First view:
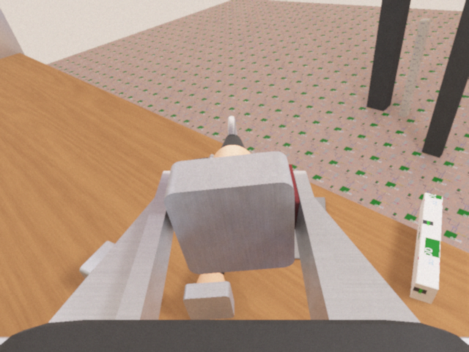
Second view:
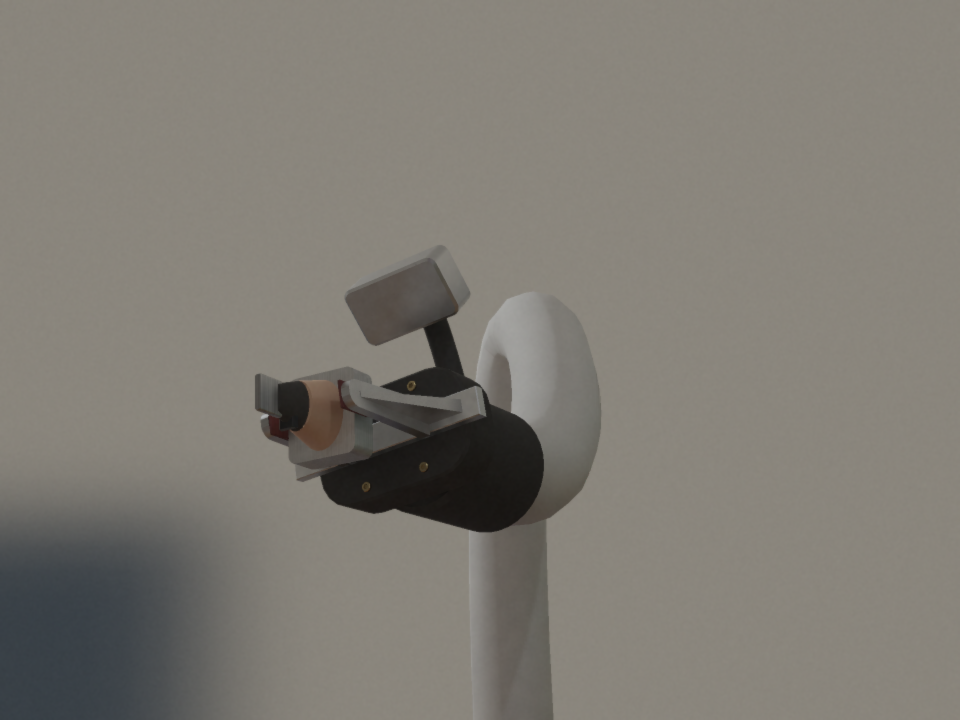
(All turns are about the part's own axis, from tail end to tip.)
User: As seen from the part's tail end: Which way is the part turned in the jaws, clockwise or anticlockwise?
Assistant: anticlockwise
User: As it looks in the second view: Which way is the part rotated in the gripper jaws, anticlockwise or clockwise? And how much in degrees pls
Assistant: clockwise, 7°
